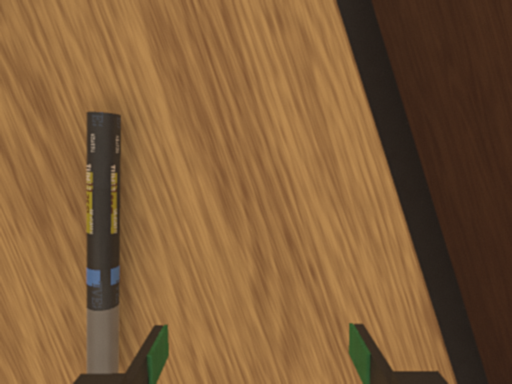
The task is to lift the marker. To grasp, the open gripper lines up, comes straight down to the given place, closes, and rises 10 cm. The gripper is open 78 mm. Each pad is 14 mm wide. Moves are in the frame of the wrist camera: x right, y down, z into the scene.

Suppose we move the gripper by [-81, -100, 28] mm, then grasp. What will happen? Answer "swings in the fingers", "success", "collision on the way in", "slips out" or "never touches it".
success
